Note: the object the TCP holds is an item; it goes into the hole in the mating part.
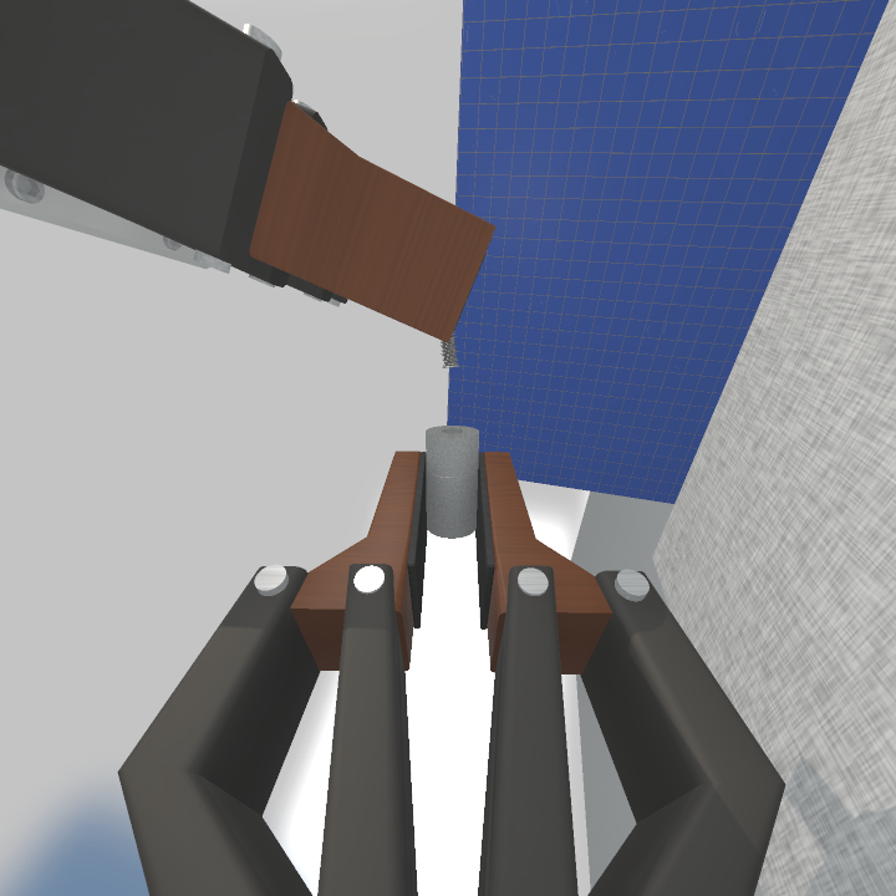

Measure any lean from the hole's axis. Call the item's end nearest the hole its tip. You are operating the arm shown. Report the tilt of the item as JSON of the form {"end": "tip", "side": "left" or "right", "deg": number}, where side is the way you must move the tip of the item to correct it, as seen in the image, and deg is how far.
{"end": "tip", "side": "left", "deg": 6}
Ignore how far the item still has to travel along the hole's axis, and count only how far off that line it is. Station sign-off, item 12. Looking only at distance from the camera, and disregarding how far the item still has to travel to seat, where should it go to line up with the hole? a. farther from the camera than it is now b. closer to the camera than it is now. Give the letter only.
b
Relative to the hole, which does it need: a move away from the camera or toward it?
toward
